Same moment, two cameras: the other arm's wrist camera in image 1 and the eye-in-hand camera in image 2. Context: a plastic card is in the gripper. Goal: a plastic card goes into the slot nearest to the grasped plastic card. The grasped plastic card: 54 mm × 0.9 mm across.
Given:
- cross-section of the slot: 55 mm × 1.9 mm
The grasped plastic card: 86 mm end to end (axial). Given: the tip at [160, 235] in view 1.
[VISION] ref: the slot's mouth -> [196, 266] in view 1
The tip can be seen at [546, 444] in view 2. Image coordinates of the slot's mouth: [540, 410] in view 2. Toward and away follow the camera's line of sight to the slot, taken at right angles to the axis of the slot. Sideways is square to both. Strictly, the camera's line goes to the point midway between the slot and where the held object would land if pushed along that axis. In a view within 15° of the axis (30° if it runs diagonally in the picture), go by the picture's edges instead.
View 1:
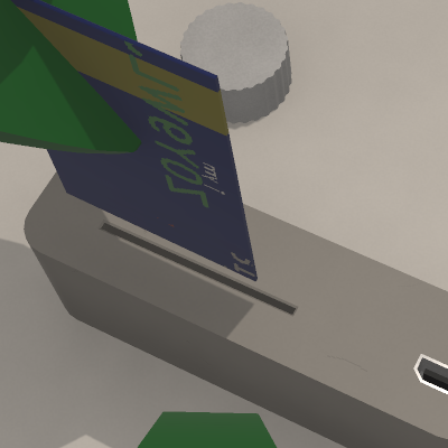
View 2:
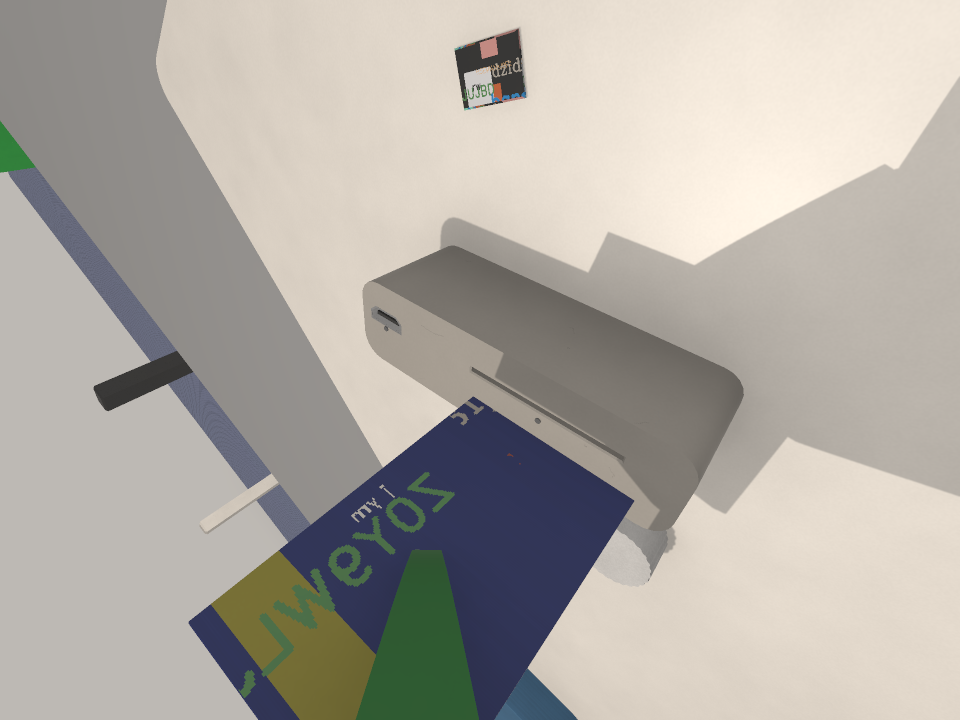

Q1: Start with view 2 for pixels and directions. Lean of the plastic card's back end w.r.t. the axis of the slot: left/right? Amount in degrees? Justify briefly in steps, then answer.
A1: Tip at [546, 444]
50 mm back along its center line: [423, 576]
If it were straight, that would be at [423, 576]
The difference has a component of 0.6 px left
At about 4.8 px/mm, that's 0.6 / 4.8 = 0.1 mm
Its back end leans asin(0.1 / 50) = 0° that way
Final answer: 0 degrees
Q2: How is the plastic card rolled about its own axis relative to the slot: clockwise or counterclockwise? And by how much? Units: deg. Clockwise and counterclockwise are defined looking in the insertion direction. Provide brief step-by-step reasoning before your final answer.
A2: Across its tip, its midline runs from [477, 399] to [629, 498]
Matched to the slot, that would run from [476, 400] to [630, 497]
So it's rolled about 1° clockwise
Final answer: 1 degree clockwise
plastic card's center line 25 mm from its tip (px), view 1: [143, 185]
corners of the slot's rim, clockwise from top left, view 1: [105, 222], [293, 306], [290, 313], [102, 228]
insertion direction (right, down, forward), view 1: [0.03, 0.50, 0.87]
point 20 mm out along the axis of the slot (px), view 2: [501, 448]
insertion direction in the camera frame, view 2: [0.62, -0.45, 0.64]
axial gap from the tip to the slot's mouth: 9.9 mm
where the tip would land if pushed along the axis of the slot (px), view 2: [564, 425]
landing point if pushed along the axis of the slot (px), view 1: [166, 253]
